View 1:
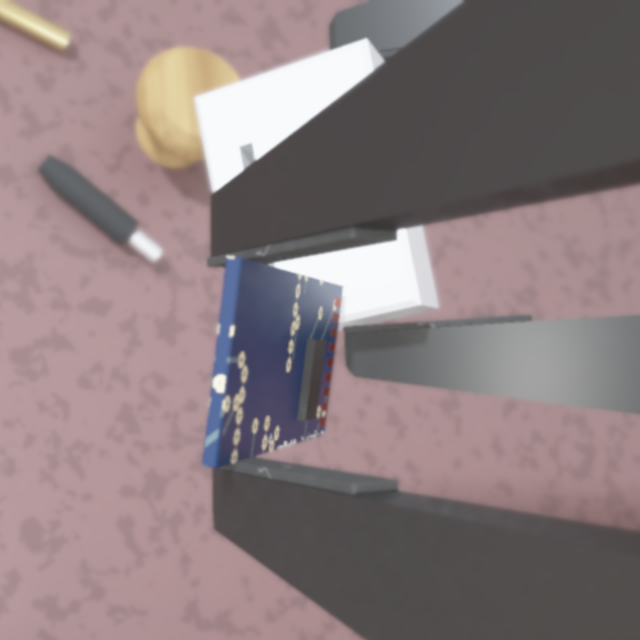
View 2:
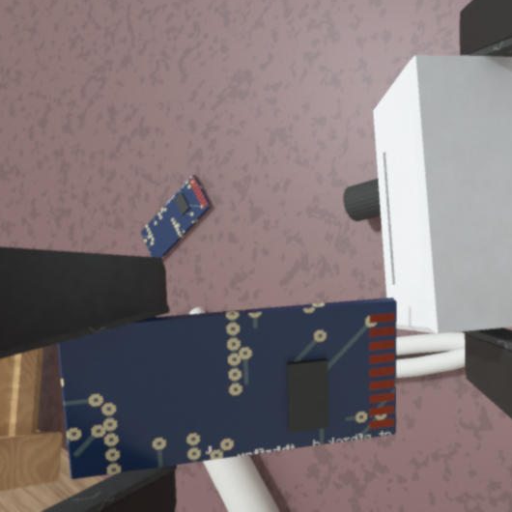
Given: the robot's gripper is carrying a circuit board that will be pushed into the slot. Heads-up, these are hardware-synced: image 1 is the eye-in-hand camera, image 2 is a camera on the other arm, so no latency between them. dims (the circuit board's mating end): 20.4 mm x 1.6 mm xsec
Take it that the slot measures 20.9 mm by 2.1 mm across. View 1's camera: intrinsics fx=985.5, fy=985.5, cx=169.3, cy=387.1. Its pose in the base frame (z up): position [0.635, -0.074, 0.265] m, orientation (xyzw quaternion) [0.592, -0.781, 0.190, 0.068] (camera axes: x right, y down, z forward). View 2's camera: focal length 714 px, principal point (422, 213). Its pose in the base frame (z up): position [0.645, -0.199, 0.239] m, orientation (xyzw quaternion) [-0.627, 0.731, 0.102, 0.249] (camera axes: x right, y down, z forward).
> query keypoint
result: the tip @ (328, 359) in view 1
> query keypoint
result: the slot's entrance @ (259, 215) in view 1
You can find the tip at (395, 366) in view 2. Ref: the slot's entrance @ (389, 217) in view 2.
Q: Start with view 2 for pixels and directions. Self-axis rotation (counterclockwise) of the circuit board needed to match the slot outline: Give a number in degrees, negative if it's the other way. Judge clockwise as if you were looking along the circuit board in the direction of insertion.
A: +19
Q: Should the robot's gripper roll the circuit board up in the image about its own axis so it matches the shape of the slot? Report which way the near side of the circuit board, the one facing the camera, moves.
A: Yes
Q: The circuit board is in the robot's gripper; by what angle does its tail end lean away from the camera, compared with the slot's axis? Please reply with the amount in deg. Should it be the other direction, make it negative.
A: -1
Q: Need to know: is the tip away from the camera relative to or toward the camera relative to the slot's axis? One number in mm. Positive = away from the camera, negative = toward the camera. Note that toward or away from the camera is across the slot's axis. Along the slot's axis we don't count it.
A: -6
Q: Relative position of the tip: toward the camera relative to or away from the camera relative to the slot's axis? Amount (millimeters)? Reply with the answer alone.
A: 6 mm toward
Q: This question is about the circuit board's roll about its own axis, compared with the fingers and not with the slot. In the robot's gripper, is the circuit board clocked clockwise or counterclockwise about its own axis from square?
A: Clockwise
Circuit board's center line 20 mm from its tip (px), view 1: (287, 361)
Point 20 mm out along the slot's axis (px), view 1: (206, 195)
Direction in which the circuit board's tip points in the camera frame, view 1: [0.39, -0.03, 0.92]
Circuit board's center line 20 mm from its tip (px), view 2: (252, 382)
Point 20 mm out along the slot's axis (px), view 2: (257, 224)
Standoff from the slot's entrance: 2 mm
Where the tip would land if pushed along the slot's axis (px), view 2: (409, 364)
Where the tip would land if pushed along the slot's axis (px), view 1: (332, 359)
